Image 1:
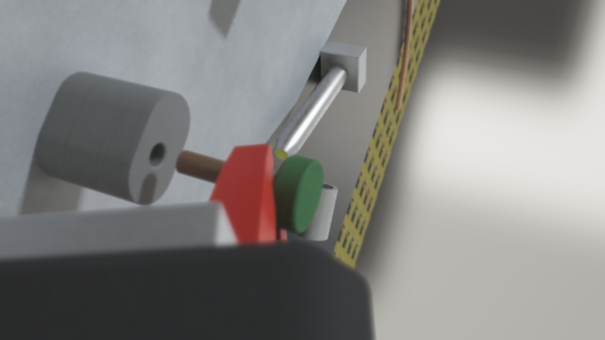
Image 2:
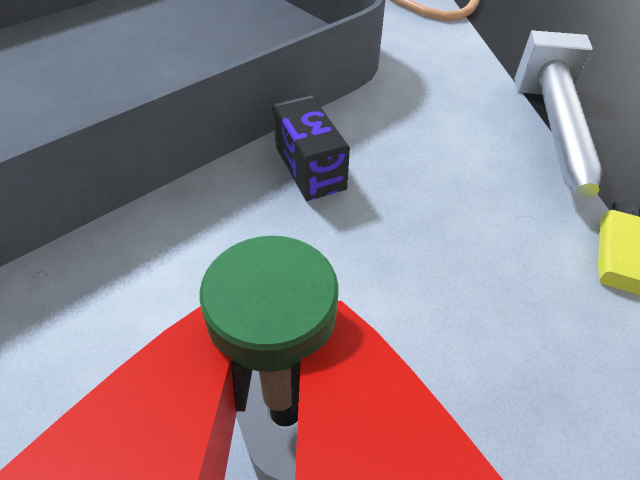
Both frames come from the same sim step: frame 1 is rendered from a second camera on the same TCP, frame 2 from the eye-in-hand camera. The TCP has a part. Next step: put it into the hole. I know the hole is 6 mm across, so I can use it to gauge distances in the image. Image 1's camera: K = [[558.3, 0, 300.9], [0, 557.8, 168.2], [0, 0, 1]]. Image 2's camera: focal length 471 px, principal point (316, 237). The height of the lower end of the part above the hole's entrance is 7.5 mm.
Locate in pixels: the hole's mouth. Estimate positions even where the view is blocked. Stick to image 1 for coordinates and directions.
(158, 155)

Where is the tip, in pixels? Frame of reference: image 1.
(182, 161)

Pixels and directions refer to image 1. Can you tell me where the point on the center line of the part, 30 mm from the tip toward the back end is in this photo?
(297, 194)

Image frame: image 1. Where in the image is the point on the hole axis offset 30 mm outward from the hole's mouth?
(267, 186)

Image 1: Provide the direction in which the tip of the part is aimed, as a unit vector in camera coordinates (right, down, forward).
[-0.92, -0.25, 0.32]

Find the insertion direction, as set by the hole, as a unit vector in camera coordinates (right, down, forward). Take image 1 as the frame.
[-0.91, -0.24, 0.34]

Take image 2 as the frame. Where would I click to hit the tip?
(279, 394)

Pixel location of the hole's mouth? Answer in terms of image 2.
(285, 409)

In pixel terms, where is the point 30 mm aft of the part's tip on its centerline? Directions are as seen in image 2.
(270, 298)

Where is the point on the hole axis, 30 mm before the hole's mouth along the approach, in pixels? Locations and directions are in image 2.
(274, 328)

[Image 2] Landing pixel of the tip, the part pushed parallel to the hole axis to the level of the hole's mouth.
(281, 410)

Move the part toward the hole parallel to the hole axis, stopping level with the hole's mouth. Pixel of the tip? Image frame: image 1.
(156, 154)

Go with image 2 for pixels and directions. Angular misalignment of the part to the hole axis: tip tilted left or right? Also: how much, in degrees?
Left, 1.4°

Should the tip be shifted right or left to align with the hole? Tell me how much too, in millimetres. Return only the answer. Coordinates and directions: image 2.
Right, 0.8 mm

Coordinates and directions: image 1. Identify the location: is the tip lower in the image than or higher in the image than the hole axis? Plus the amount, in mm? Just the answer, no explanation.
Higher, 0.2 mm

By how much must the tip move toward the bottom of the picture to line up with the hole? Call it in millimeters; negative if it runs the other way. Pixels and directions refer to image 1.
0.2
